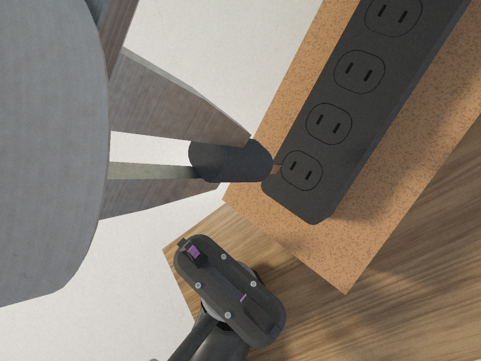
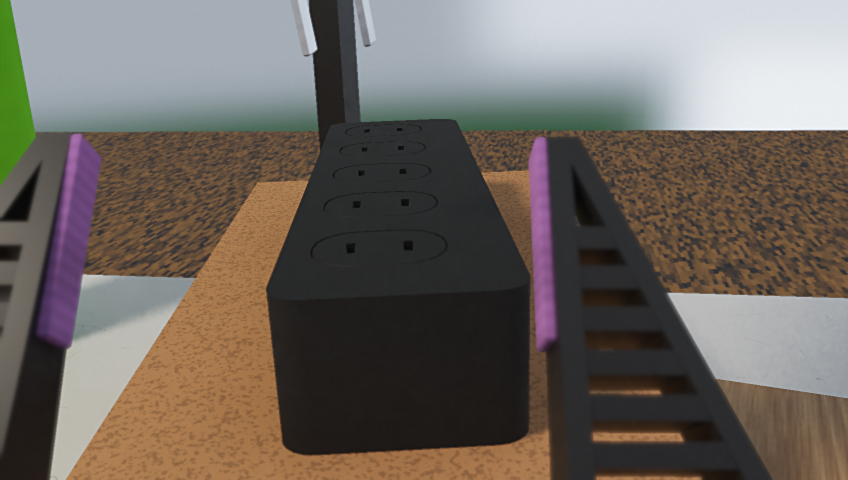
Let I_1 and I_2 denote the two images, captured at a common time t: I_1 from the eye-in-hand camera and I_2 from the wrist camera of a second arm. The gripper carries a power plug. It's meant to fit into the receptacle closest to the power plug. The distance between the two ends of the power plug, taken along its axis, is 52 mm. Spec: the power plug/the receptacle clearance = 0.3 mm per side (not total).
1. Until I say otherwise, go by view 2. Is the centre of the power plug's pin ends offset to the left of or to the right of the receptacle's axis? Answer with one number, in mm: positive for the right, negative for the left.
-6
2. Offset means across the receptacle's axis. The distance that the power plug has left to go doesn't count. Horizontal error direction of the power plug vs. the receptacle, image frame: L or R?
L
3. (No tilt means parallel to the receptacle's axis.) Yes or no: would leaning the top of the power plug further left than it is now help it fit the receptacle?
no
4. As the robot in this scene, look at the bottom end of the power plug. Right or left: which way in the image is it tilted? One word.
right
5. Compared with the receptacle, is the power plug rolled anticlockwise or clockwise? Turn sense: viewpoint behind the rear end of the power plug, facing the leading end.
clockwise
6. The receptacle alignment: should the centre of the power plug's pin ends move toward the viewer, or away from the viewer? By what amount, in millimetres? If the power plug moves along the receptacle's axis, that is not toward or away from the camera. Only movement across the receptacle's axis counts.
3 mm toward
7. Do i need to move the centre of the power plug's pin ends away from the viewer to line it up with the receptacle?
no
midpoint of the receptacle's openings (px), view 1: (300, 170)
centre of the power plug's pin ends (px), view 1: (270, 161)
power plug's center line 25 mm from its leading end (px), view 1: (244, 159)
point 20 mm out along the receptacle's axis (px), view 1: (290, 170)
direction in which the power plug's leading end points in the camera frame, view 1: [0.62, 0.00, 0.78]
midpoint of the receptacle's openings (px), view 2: (379, 246)
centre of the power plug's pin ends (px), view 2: (340, 49)
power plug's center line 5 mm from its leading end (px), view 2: (334, 24)
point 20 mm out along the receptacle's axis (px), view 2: (374, 157)
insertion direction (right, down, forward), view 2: [0.03, 0.95, 0.32]
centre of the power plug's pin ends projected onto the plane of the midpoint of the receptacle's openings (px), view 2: (353, 244)
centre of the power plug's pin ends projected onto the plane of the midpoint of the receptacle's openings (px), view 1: (295, 163)
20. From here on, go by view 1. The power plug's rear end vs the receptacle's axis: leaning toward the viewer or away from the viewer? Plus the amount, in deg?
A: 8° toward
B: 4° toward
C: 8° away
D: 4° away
C
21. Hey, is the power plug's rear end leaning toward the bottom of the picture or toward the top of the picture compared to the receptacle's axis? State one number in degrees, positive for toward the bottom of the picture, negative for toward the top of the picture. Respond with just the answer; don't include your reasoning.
-1
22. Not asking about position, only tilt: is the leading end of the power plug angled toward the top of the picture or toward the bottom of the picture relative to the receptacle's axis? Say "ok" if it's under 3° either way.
ok
